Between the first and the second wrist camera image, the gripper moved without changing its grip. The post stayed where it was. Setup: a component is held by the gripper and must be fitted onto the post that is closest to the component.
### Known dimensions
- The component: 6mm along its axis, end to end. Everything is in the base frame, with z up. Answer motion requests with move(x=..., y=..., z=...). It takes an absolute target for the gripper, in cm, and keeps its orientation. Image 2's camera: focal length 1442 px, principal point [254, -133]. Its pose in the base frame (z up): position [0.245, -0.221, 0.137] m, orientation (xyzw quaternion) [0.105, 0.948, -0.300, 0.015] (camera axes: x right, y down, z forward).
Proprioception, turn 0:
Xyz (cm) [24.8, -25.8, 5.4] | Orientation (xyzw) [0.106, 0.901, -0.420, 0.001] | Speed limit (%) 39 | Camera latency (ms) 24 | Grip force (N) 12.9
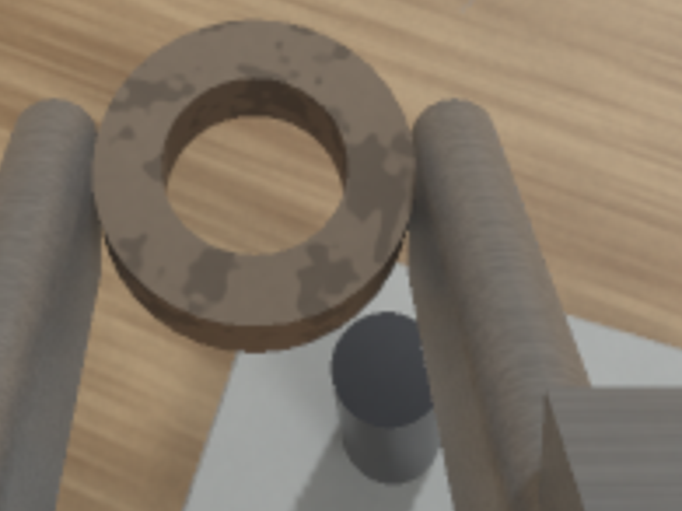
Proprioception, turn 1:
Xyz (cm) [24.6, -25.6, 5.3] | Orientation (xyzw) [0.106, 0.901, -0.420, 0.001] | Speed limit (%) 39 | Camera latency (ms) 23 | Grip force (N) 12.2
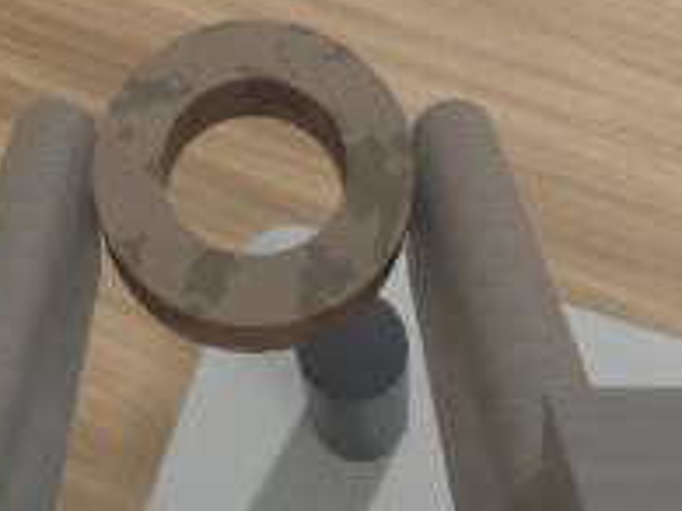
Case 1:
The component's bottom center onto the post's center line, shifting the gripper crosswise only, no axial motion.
move(x=24.1, y=-25.5, z=5.3)

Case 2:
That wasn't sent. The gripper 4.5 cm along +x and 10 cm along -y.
move(x=29.1, y=-35.6, z=5.3)

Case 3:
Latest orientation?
[0.106, 0.901, -0.420, 0.001]
